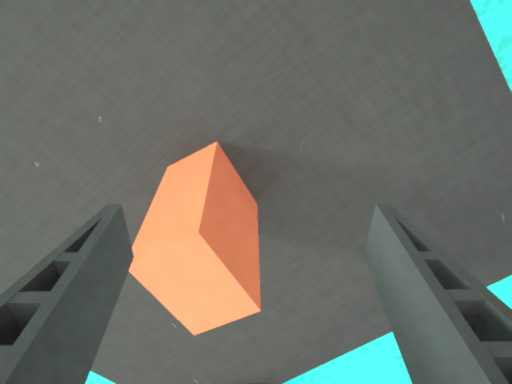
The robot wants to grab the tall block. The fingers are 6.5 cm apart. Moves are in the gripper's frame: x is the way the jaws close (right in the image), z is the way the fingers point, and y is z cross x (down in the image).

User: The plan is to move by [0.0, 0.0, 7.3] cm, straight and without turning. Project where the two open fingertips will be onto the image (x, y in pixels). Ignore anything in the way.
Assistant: [177, 130] and [321, 131]

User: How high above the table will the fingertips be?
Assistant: 2.8 cm

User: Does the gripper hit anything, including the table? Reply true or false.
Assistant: false

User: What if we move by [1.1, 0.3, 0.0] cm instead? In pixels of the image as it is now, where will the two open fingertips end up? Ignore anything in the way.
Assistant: [169, 240] and [405, 239]

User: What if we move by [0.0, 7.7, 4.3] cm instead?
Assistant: [183, 300] and [314, 299]

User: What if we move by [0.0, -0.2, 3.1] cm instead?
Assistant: [154, 169] and [343, 170]

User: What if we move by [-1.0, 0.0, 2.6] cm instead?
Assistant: [120, 182] and [315, 182]
